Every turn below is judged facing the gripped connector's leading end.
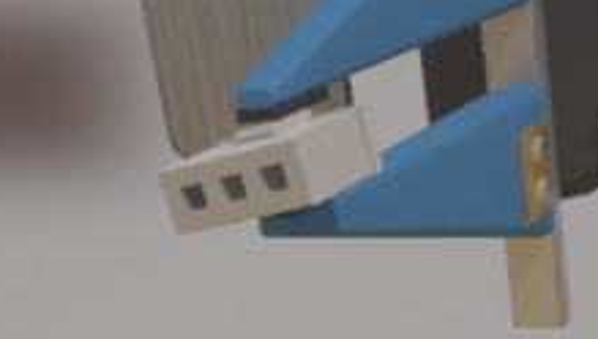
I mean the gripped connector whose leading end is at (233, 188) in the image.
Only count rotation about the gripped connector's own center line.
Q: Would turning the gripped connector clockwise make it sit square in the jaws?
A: Yes
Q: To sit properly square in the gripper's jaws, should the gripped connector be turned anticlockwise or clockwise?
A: Clockwise
